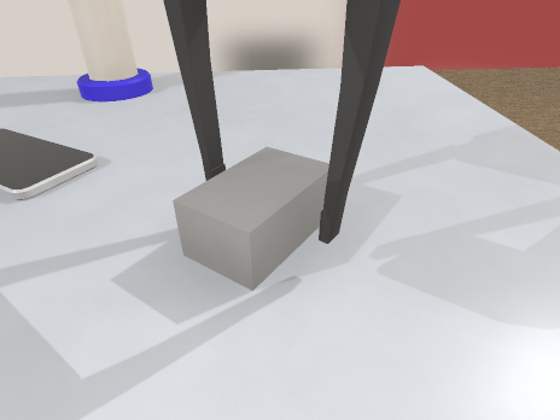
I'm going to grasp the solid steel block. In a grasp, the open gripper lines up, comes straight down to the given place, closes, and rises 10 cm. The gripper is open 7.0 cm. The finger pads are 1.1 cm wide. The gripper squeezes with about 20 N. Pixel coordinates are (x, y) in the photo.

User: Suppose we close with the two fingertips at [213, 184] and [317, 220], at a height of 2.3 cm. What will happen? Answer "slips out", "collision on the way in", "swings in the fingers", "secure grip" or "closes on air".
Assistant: secure grip
